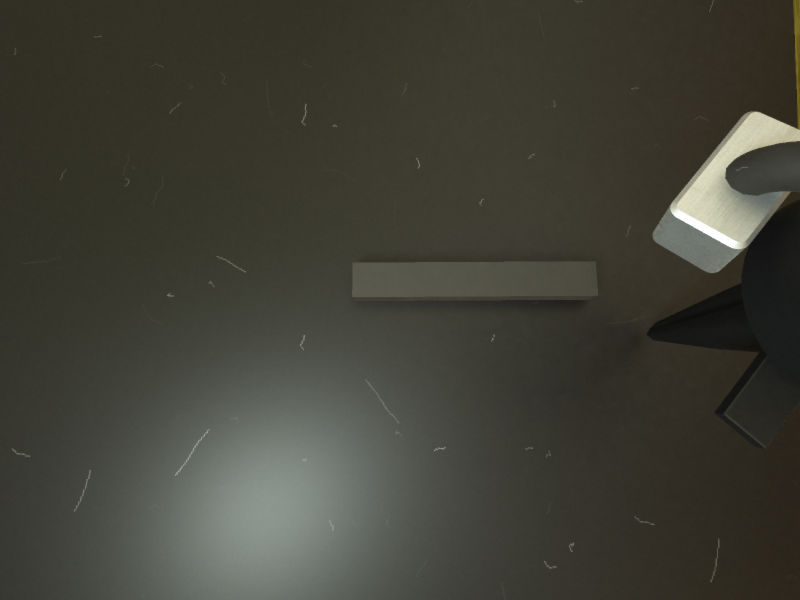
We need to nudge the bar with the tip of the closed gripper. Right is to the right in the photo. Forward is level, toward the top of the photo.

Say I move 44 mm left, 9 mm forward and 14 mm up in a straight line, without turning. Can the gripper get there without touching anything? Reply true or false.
true
